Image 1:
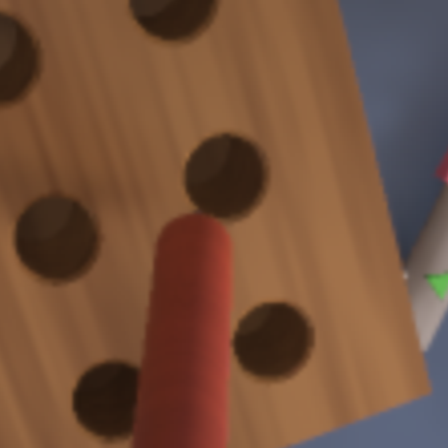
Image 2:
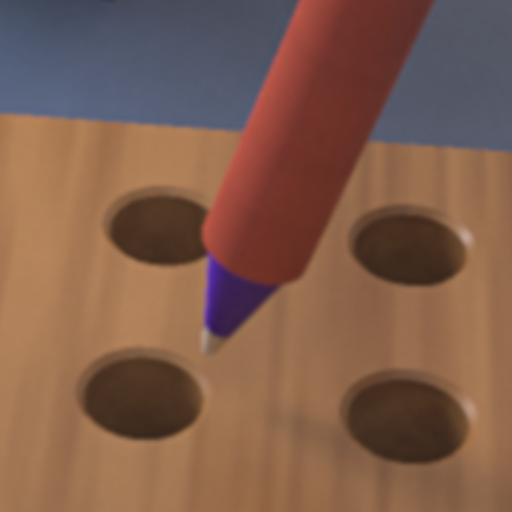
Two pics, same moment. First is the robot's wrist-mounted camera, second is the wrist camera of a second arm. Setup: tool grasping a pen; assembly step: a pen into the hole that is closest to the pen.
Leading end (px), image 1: (196, 213)
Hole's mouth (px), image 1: (225, 177)
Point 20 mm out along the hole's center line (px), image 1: (263, 214)
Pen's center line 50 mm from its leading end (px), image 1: (183, 386)
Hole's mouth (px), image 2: (143, 392)
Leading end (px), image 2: (207, 352)
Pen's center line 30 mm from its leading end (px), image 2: (328, 86)
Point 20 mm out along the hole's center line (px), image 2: (152, 220)
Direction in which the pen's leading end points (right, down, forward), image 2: [-0.27, 0.69, 0.67]
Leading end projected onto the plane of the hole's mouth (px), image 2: (205, 382)
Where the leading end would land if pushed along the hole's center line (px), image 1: (190, 206)

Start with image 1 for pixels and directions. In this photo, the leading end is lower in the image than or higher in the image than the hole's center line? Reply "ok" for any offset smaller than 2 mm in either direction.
Lower

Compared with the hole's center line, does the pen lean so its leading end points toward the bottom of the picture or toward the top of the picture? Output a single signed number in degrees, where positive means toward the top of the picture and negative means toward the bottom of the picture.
7

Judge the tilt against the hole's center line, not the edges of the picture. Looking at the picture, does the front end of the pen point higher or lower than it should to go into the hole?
higher

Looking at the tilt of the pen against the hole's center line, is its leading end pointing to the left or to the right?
Right
